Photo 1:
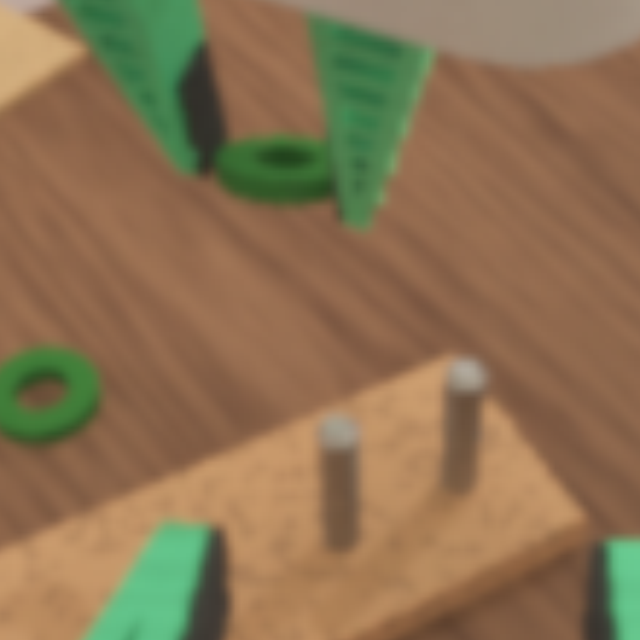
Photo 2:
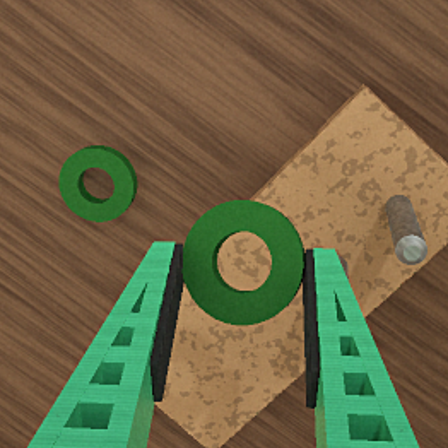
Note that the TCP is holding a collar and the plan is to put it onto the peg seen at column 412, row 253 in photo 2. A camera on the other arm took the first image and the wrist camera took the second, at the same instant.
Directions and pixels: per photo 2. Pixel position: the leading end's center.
[246, 261]
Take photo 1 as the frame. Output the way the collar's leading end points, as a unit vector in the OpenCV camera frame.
[-0.06, 0.91, 0.42]
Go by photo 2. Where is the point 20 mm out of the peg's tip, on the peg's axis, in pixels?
[424, 295]
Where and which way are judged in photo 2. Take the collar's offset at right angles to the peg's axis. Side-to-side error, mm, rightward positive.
-33 mm
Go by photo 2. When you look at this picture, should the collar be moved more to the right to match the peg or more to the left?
right
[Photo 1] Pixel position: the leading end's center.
[285, 182]
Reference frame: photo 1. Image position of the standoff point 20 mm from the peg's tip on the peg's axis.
[470, 283]
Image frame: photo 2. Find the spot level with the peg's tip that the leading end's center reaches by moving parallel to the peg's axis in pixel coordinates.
[261, 214]
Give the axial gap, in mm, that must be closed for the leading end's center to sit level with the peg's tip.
25 mm
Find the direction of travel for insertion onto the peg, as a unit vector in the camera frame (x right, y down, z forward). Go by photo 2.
[0.10, -0.24, 0.97]
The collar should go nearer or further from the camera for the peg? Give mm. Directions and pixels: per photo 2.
Further, 9 mm.
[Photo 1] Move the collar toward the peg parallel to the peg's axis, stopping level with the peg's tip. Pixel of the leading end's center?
[292, 292]
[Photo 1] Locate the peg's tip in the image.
[465, 368]
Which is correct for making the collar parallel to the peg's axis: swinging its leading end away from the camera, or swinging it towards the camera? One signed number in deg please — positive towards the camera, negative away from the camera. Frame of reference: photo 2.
22
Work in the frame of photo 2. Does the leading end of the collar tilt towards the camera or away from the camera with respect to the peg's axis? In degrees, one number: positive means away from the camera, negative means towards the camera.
22
